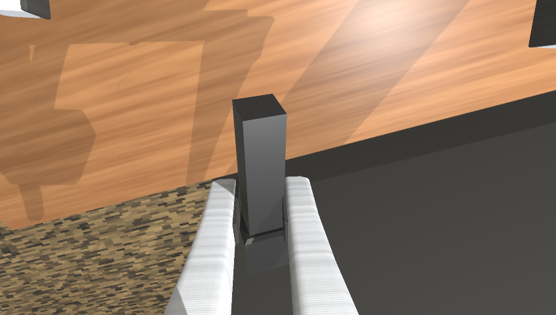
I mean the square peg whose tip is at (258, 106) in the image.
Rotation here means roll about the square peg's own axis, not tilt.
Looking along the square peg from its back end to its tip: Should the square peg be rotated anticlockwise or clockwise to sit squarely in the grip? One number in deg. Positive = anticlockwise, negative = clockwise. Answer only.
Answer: +17
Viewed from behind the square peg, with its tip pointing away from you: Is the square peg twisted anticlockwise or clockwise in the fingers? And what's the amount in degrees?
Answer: 17° clockwise
